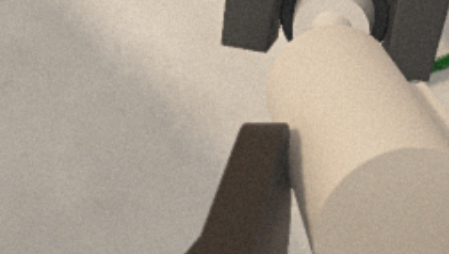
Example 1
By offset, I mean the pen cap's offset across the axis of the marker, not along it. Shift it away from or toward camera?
Toward

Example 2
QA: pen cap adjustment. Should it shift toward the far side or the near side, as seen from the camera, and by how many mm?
Near side, 0.7 mm

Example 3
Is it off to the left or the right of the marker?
right

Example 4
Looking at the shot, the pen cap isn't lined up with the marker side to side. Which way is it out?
Right

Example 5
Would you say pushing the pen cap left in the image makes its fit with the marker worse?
No

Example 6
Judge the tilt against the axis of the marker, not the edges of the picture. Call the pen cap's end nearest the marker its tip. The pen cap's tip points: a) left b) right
a
